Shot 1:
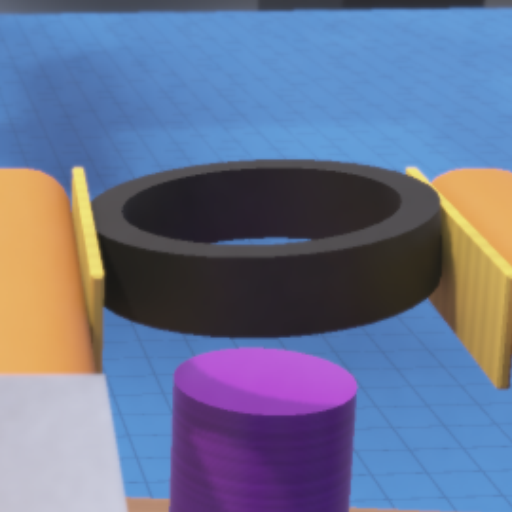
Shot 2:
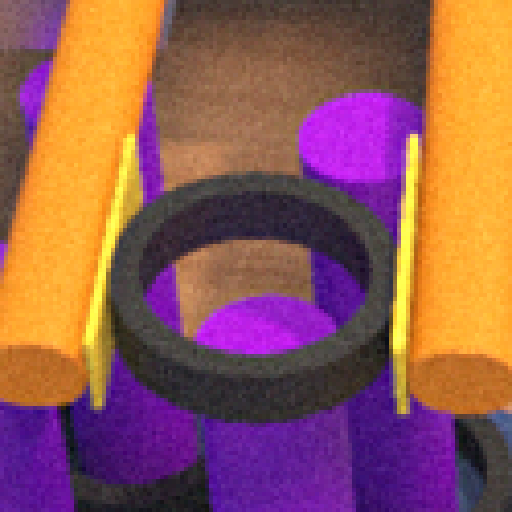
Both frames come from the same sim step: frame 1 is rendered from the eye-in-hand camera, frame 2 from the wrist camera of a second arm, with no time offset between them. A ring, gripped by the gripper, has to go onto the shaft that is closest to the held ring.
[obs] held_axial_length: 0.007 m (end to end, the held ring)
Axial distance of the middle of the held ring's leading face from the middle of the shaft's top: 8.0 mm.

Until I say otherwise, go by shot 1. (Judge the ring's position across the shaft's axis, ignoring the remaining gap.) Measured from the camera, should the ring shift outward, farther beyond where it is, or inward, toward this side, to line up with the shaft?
Inward
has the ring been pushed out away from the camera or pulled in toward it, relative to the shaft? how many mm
pushed out away from the camera, 3.9 mm
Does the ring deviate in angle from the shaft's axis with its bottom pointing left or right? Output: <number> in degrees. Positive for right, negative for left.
4
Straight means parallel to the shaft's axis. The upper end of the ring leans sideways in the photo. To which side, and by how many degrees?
Left, 4°
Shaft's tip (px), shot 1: [264, 379]
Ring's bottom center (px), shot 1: [262, 278]
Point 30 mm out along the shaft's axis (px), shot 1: [281, 38]
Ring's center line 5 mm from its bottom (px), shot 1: [260, 224]
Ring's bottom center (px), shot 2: [255, 318]
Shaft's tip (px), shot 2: [265, 346]
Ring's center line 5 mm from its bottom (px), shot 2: [255, 282]
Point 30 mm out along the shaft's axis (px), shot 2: [241, 131]
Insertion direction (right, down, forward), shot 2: [0.10, 0.85, 0.51]
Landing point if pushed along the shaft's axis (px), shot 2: [261, 373]
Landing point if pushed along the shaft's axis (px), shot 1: [258, 363]
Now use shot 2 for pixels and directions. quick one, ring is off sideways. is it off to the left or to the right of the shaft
to the left
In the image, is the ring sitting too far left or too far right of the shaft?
Left
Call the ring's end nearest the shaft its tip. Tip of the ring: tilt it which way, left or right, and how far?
4° to the right
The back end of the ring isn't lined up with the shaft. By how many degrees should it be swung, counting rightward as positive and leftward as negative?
-4°
